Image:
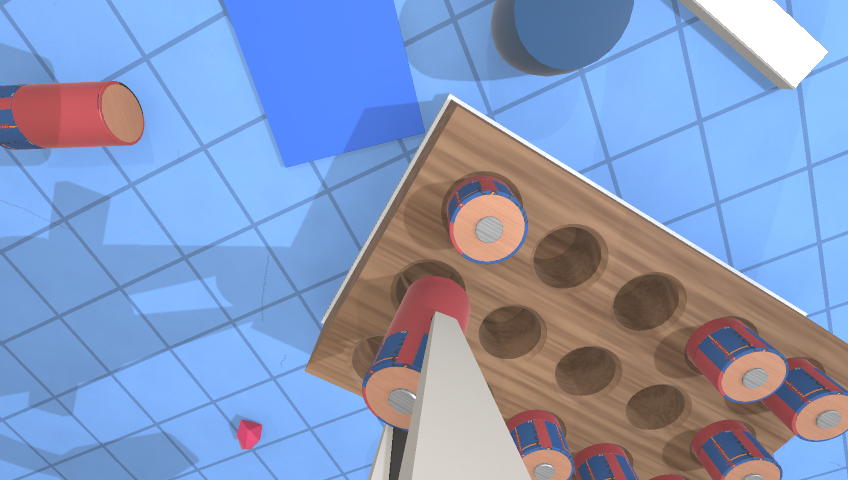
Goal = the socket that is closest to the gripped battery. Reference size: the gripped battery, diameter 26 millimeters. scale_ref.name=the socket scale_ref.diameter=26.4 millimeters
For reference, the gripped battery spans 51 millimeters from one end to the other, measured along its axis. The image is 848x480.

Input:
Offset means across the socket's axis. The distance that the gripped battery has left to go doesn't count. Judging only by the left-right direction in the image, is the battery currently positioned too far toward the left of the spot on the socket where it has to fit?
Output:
No
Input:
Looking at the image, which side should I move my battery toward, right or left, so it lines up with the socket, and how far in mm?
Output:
Left, 3.7 mm
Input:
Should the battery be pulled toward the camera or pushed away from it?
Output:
pulled
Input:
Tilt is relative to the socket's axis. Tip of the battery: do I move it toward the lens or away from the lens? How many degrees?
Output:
Away from the lens, 3°
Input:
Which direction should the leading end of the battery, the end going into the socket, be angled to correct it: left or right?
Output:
left
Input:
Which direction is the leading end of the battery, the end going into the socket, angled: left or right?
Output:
right
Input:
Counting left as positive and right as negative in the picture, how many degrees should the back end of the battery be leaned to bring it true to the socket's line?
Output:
-12°
